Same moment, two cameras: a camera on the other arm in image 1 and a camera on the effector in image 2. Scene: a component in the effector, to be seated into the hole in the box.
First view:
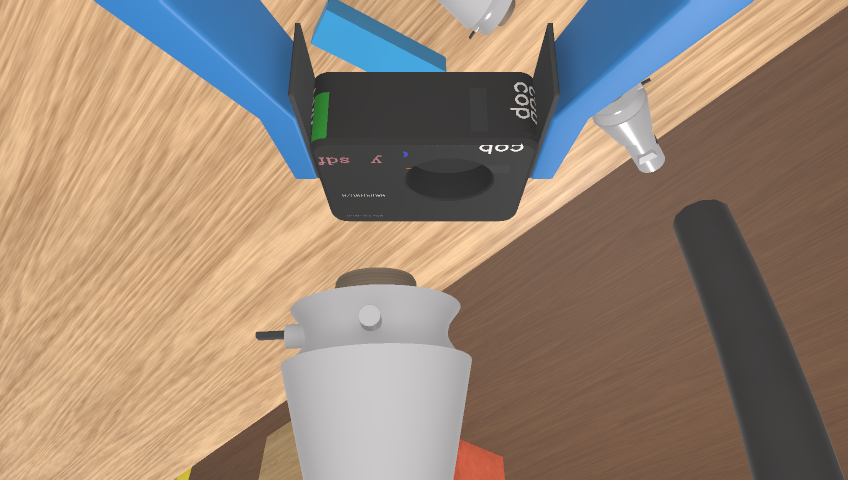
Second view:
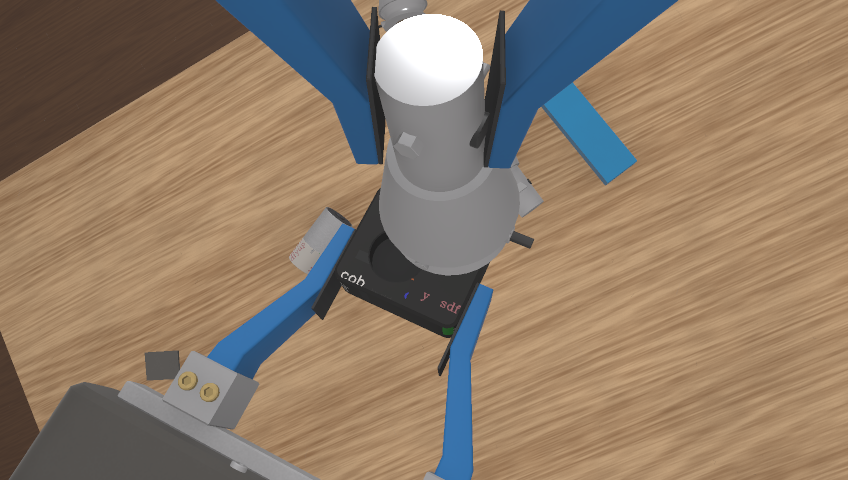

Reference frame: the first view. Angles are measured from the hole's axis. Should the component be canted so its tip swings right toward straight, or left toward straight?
Right
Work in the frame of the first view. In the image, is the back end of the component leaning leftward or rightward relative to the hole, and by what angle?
Rightward, 3°
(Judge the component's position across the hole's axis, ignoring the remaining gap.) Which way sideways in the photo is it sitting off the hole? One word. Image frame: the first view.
left
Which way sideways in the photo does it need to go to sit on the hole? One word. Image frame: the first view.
right
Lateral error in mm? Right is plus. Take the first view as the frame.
-15.2 mm
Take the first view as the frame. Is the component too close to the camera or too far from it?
Too far
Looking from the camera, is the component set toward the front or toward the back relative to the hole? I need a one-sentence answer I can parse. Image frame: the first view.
It is set toward the back.
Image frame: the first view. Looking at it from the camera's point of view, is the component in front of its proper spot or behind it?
behind
